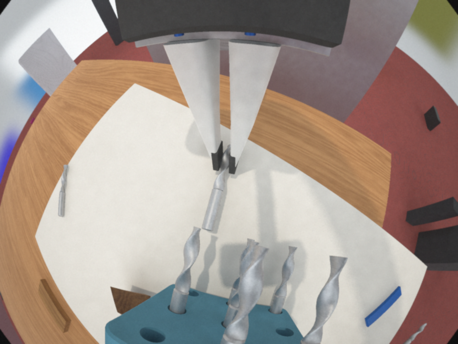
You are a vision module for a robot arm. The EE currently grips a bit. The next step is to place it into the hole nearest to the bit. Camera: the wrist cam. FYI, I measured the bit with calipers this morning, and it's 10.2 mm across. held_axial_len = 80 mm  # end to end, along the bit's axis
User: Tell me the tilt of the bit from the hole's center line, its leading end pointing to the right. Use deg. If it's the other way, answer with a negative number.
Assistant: 0
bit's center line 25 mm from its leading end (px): (214, 201)
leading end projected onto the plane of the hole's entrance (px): (190, 293)
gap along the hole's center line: 59 mm
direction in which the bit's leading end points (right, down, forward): [-0.24, 0.91, -0.35]
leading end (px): (207, 230)
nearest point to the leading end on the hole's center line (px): (207, 230)

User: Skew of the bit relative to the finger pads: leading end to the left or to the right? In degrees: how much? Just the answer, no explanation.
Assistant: 0°

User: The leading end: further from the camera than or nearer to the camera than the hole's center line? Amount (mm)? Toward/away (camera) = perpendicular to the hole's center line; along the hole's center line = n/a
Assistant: Can't tell exactly from this view: probably between 4 mm nearer and 6 mm further. A closer look or another angle would help.
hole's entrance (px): (191, 293)
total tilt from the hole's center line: 2°
